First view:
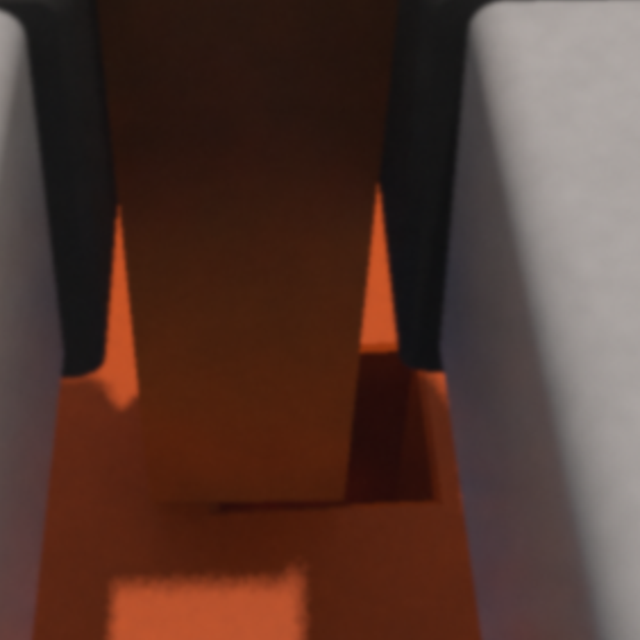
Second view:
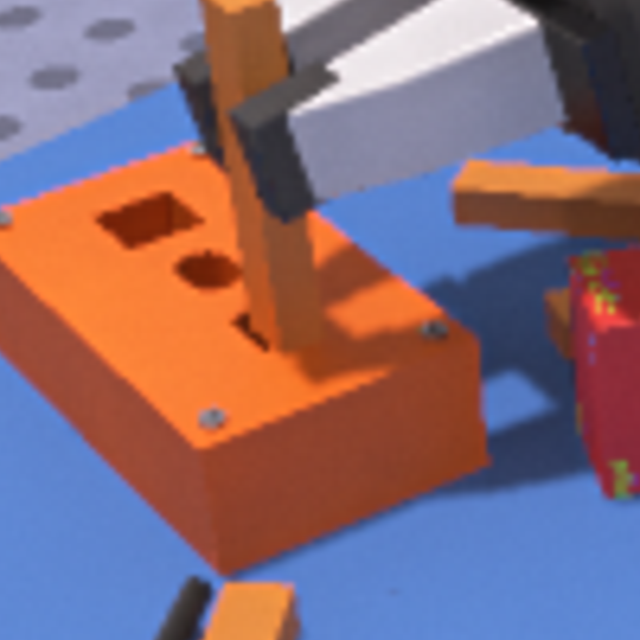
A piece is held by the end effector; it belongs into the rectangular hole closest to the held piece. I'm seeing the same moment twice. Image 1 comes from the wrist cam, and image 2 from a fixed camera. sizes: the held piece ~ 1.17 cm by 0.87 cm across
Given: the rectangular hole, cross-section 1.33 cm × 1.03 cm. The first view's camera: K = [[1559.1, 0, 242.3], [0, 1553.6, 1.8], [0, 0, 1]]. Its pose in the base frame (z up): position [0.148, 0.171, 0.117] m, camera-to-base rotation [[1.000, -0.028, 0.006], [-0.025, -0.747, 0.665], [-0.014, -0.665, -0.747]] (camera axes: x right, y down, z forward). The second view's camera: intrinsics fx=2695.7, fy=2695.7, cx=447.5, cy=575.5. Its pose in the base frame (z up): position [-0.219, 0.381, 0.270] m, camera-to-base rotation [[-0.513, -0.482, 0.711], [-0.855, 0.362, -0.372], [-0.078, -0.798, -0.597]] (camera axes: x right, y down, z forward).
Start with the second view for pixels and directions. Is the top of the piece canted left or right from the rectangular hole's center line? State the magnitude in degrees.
0.6° left

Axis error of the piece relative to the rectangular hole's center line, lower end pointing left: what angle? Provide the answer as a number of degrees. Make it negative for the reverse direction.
-0.6

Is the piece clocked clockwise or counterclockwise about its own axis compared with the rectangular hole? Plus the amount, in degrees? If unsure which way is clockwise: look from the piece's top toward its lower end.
1.8° clockwise

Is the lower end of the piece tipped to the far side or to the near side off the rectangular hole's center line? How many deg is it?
0.6° to the near side

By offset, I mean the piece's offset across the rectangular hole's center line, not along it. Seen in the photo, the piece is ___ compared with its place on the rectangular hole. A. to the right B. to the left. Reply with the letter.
A

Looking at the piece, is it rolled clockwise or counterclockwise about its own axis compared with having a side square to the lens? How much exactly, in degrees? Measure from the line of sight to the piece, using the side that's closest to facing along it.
Can't tell exactly from this view: somewhere between 3.0° counterclockwise and 46.0° counterclockwise. A closer look or another angle would help.

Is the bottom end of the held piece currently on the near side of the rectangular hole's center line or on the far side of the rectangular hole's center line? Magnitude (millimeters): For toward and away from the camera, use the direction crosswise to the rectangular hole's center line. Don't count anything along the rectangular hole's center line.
3.9 mm to the near side

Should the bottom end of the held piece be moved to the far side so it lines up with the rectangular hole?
yes
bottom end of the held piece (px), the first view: [245, 435]
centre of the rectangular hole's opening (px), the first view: [318, 424]
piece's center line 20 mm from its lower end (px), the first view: [246, 260]
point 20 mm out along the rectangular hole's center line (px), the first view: [327, 251]
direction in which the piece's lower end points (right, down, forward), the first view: [0.00, 0.67, 0.74]
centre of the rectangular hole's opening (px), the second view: [272, 325]
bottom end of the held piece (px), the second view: [287, 333]
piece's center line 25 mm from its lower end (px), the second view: [269, 206]
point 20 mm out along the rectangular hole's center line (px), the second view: [258, 224]
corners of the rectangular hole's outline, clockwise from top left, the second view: [228, 319], [279, 300], [316, 331], [264, 351]
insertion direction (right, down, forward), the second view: [0.08, 0.80, 0.60]
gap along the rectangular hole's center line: 0.3 mm
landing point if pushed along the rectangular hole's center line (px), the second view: [288, 334]
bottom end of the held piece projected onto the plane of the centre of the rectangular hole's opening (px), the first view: [245, 437]
